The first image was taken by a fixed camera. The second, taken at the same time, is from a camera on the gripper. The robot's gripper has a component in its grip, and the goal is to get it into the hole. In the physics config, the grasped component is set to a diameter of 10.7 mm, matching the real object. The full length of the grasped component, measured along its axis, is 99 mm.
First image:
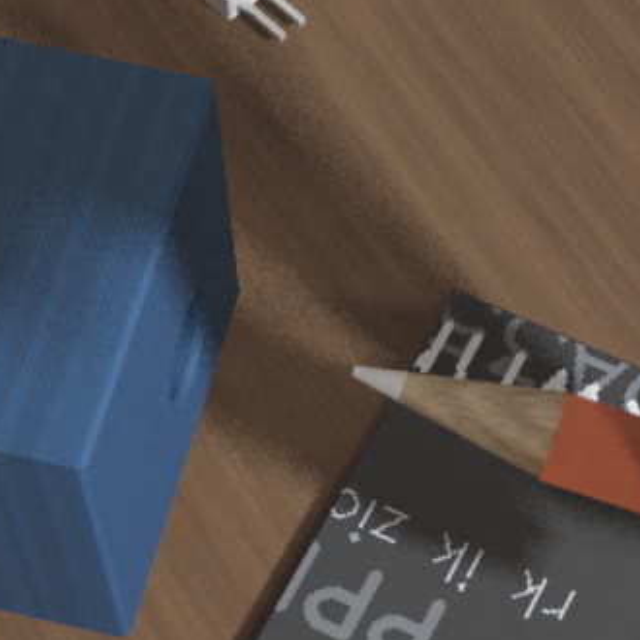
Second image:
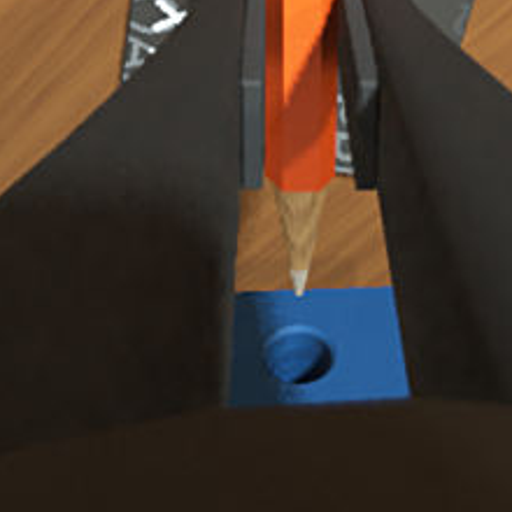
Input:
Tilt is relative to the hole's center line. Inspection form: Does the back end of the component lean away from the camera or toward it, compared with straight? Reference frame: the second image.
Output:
The back end leans 7° away from the camera.

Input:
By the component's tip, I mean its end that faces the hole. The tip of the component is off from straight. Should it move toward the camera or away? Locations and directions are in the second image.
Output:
away

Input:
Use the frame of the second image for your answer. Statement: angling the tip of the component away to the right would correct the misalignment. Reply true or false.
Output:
true

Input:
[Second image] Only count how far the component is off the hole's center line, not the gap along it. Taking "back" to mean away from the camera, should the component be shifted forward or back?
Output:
back

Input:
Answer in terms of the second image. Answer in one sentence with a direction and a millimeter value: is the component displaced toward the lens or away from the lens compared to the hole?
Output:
It is displaced 4.7 mm toward the lens.

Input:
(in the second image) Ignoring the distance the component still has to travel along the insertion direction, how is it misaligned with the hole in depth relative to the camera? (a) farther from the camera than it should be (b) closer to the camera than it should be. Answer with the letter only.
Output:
b
